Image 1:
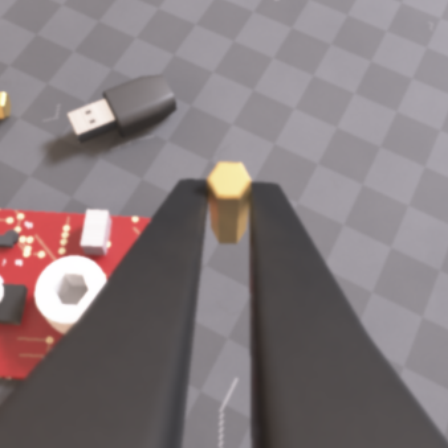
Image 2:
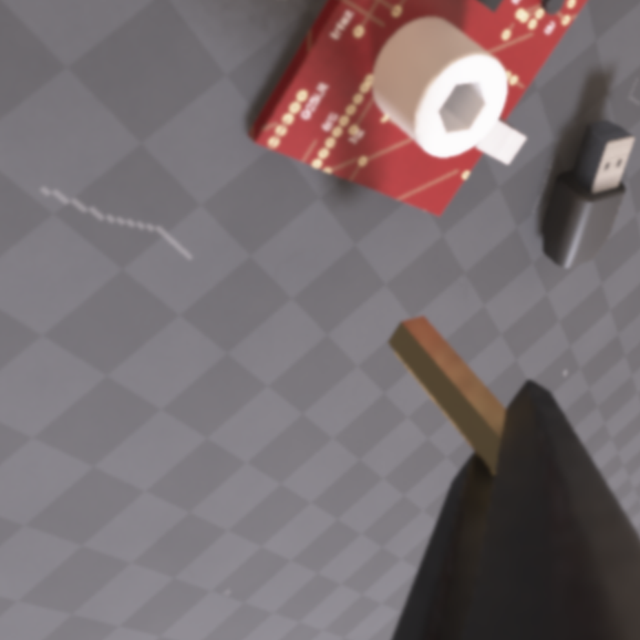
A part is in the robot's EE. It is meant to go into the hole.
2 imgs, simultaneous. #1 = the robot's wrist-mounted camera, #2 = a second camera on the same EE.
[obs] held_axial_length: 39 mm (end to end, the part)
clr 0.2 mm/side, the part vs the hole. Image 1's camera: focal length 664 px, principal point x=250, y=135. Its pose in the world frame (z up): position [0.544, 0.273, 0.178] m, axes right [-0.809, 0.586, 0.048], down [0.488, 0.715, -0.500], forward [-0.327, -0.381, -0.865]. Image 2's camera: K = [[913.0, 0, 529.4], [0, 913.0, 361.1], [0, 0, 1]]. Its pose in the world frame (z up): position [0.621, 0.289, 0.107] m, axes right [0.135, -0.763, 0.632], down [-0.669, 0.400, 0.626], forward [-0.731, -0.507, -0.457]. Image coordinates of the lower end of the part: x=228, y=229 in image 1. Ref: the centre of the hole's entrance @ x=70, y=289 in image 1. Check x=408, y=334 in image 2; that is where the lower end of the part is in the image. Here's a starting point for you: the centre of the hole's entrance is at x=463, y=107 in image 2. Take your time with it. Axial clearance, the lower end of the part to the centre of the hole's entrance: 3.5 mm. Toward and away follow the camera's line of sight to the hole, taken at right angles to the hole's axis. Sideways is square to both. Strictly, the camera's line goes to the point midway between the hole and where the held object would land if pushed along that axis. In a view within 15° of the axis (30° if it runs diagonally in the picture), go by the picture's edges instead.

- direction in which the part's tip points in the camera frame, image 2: [-0.57, -0.60, 0.56]

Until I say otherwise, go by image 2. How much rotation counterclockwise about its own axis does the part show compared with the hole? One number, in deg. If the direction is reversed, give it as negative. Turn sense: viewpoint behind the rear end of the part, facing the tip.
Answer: 1
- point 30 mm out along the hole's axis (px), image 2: x=596, y=217
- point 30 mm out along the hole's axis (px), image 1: x=43, y=246
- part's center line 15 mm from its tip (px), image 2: x=453, y=386
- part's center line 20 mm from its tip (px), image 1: x=228, y=206

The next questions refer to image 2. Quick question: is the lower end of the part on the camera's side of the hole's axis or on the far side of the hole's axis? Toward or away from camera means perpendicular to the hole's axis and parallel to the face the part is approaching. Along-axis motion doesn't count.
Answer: far side

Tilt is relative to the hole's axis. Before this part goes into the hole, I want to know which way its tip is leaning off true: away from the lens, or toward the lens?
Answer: Away from the lens

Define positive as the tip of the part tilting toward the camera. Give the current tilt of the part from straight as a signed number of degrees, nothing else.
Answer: -7
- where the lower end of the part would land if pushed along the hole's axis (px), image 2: x=397, y=322
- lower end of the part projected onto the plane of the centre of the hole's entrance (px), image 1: x=228, y=234
